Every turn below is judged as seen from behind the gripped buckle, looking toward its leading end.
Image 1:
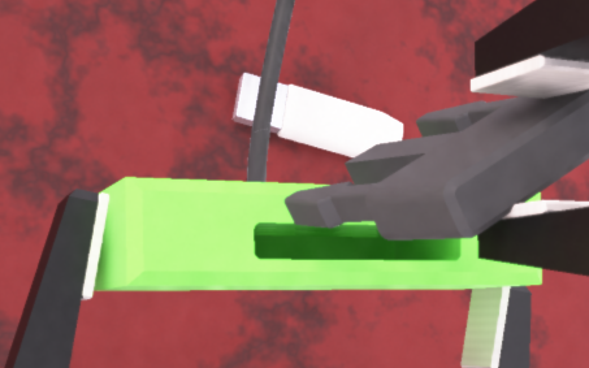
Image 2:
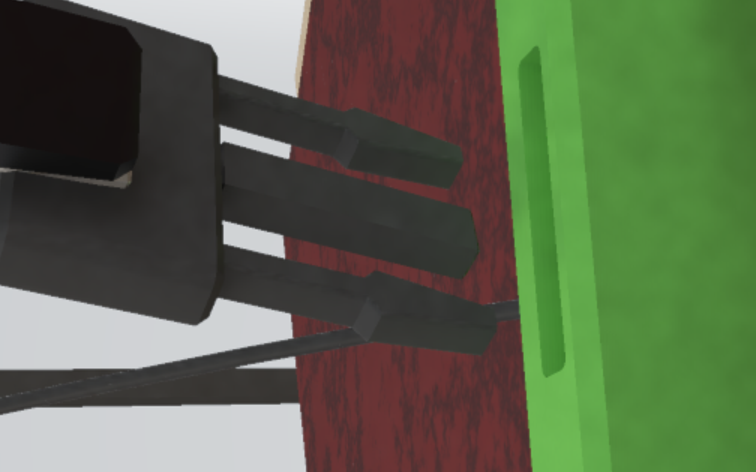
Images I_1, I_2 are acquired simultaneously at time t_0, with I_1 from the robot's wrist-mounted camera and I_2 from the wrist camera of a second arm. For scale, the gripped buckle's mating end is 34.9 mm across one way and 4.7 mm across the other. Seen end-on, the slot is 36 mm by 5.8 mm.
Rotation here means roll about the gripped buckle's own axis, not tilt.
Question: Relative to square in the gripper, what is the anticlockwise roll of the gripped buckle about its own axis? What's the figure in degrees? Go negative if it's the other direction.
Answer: 30.2
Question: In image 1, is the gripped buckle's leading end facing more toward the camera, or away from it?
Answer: away
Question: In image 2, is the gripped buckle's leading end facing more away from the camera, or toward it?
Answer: away
